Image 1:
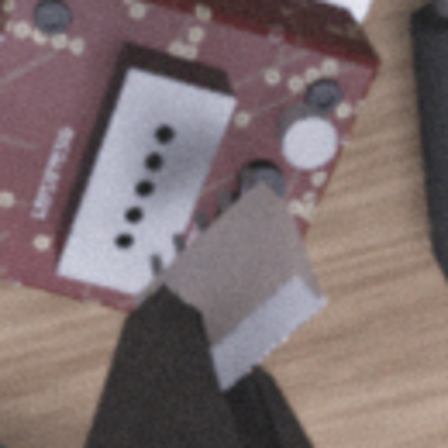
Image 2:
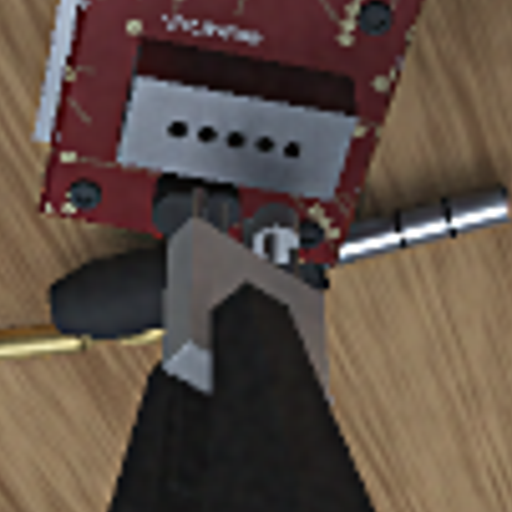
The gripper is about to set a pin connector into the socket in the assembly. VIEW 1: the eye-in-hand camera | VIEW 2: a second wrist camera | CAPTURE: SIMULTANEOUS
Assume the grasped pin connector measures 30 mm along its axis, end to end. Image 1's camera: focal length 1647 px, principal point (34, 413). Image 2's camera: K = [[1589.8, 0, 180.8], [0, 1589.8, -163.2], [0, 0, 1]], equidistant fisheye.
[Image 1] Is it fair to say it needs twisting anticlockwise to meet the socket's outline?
Yes

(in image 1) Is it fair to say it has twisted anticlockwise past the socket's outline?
No

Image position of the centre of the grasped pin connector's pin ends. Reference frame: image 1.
(200, 216)

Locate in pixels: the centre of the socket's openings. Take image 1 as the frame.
(144, 189)

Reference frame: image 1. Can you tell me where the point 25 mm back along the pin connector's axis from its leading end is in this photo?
(232, 329)

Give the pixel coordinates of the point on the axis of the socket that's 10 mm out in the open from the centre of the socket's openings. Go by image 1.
(152, 228)

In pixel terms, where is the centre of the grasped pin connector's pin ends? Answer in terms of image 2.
(246, 221)

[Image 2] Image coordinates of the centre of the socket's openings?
(236, 140)

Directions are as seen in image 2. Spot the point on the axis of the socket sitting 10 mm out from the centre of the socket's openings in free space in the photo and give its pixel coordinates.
(236, 190)

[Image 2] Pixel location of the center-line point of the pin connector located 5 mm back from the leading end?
(247, 248)

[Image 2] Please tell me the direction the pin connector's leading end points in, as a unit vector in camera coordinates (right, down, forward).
[0.03, -0.40, 0.92]

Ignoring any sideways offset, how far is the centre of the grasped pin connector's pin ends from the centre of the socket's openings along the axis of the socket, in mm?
9.0 mm

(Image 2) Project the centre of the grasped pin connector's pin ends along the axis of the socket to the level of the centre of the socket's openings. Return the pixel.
(246, 176)

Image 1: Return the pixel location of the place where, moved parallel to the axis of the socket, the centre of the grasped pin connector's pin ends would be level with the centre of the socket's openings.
(190, 182)
